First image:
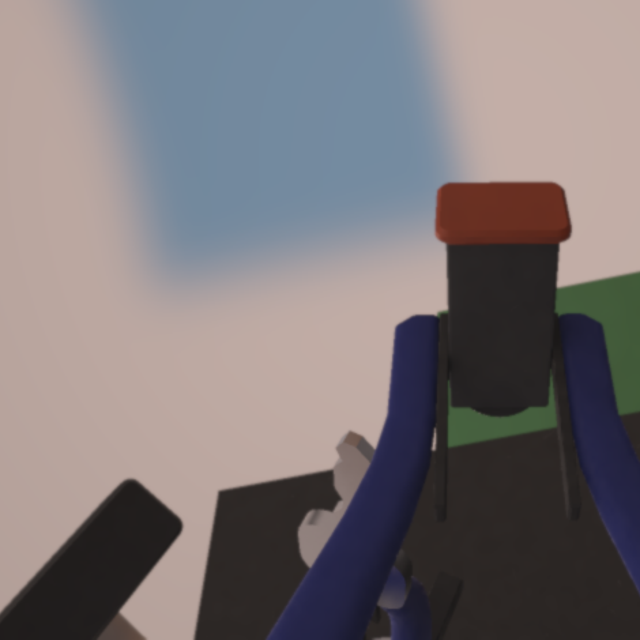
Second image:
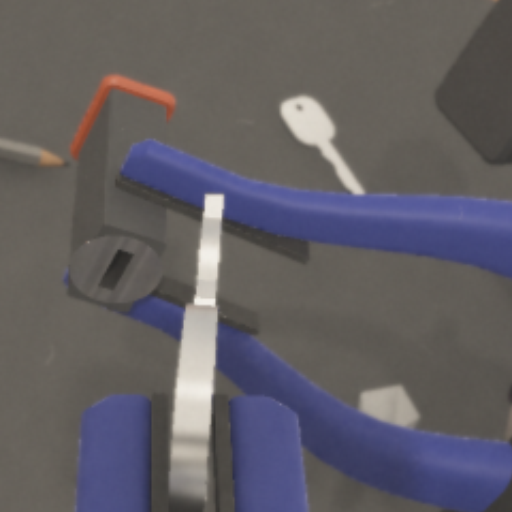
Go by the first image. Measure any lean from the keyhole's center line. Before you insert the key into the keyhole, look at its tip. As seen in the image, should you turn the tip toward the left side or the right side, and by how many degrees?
The left side, 4 degrees
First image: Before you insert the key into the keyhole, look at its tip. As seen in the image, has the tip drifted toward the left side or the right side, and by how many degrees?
The right side, 4 degrees
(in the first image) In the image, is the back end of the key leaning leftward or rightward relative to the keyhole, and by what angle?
Leftward, 4°
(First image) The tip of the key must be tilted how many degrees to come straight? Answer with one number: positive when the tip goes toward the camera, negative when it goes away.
-8°
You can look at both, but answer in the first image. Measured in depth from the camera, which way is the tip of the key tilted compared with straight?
Toward the camera
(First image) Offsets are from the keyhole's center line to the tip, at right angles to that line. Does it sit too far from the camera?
No.
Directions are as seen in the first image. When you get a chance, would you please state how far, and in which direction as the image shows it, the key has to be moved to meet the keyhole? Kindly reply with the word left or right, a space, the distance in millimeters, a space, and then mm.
right 25 mm
